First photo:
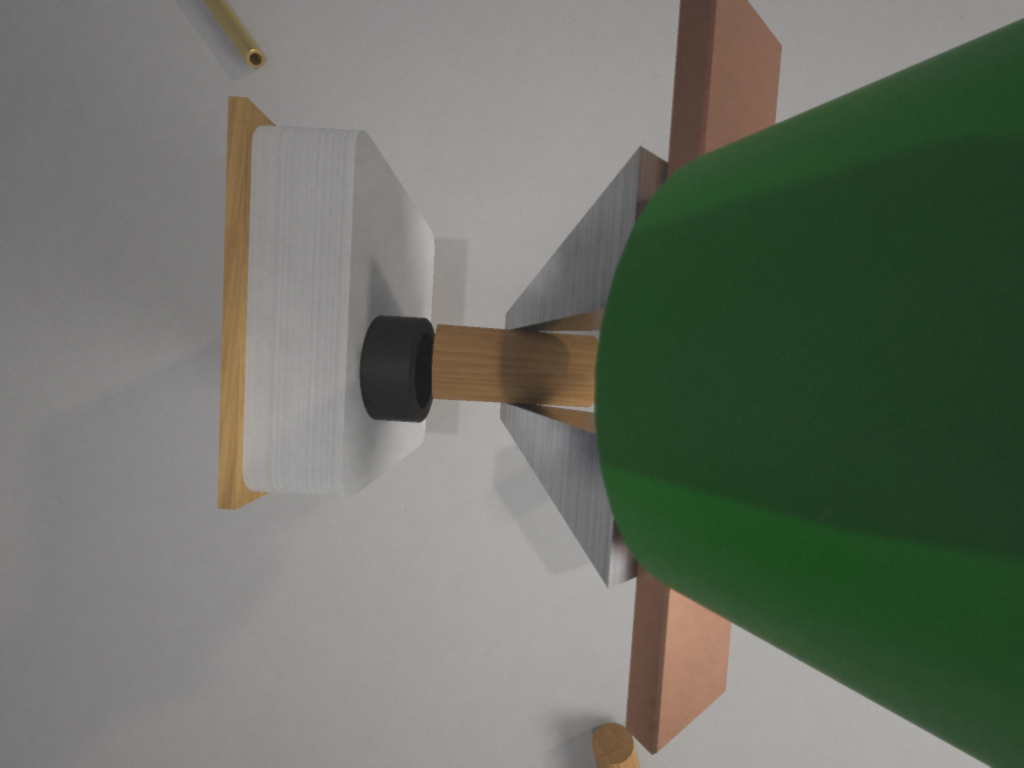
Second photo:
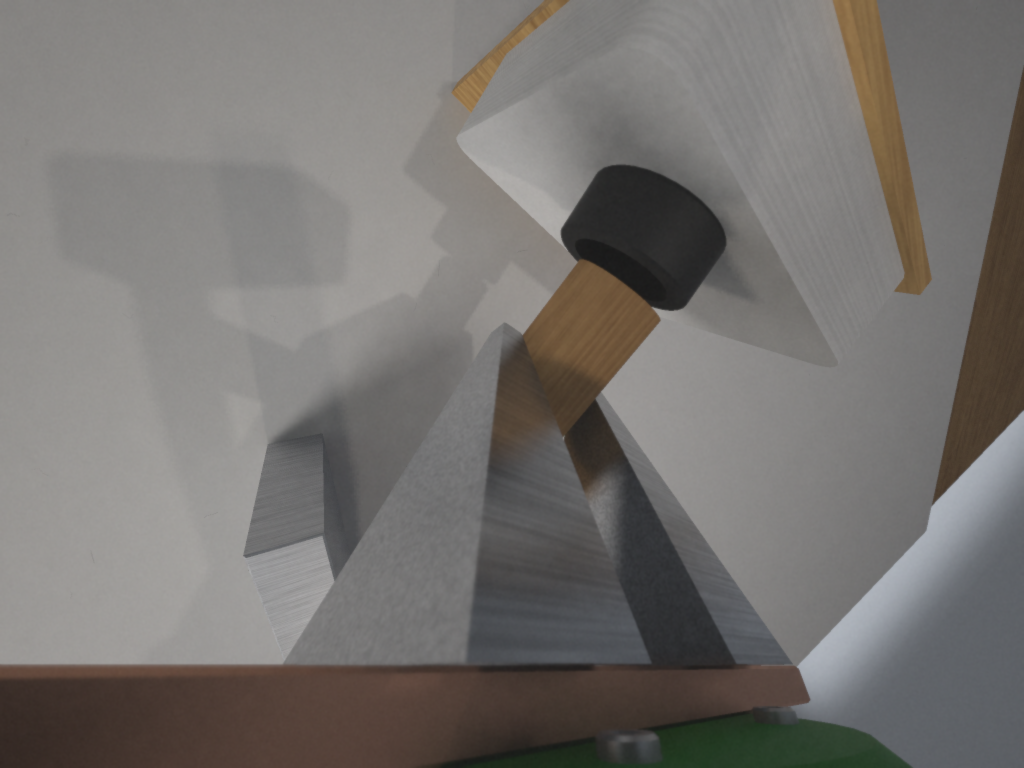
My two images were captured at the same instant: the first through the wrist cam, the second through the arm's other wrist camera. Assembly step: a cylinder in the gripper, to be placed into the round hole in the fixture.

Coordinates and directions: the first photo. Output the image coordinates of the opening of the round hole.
(425, 370)
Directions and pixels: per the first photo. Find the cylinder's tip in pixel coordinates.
(436, 361)
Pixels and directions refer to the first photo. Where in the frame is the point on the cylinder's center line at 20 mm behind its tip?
(506, 366)
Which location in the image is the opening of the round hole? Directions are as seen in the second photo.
(619, 271)
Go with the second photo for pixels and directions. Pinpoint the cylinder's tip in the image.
(618, 291)
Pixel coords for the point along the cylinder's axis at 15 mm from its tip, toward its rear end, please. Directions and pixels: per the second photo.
(573, 347)
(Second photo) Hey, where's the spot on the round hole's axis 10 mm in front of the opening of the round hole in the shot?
(591, 313)
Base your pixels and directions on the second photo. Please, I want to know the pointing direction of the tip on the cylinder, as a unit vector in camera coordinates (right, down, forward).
[0.60, -0.77, -0.20]
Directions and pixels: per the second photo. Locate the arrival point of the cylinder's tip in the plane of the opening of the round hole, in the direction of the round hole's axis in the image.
(627, 279)
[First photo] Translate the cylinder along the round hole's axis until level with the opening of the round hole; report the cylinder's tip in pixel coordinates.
(425, 361)
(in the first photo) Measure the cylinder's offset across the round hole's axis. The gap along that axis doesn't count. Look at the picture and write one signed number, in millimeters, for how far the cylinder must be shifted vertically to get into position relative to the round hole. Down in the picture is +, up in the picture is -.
+3 mm
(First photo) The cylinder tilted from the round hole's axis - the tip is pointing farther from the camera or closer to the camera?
closer
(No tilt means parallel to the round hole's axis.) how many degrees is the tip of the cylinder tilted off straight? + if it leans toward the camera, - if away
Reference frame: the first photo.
+7°
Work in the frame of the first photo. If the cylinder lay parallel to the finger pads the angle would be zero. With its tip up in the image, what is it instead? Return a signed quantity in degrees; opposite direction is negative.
0
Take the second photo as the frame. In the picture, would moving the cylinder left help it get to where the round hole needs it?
Yes
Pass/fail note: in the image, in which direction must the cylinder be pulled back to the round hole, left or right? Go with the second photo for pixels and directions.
Left
